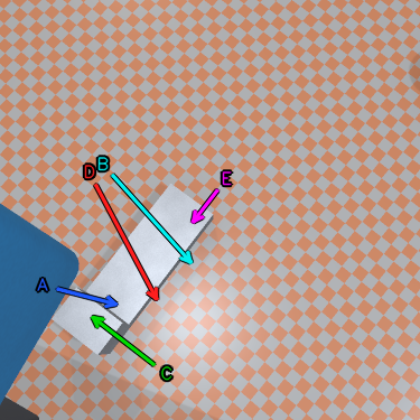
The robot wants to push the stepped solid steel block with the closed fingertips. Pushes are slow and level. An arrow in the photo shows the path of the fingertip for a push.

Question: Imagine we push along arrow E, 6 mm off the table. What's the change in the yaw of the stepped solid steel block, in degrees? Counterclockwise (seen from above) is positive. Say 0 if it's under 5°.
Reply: 0
